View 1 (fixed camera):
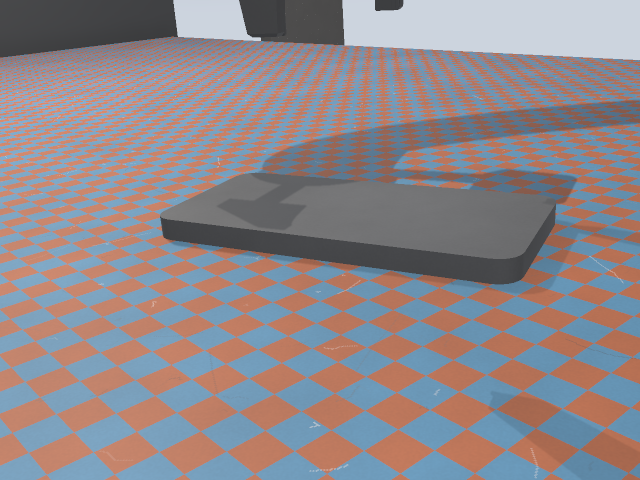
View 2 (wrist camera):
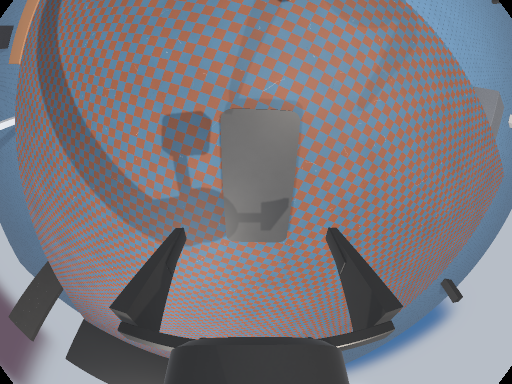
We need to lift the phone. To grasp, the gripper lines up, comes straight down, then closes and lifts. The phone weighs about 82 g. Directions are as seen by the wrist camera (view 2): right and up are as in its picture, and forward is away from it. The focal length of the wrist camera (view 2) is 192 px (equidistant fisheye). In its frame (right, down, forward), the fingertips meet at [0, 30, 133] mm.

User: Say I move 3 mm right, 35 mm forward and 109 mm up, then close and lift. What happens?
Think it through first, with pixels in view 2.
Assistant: Open fingertips: [204, 109] and [313, 109]
Their height above the table: 3 mm
Way in: clear.
The fingers overlap it by 6 mm from their tips.
They meet a corner or a slope.
That's too steep for friction to hold.
Answer: It slips out as the fingers close.

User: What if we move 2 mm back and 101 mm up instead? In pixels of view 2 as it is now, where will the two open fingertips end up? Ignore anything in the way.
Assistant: [188, 101] and [323, 100]

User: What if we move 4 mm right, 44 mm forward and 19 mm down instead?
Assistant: [206, 243] and [313, 242]

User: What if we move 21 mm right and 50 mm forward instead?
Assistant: [223, 223] and [328, 221]

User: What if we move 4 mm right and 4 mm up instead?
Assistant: [189, 228] and [331, 227]
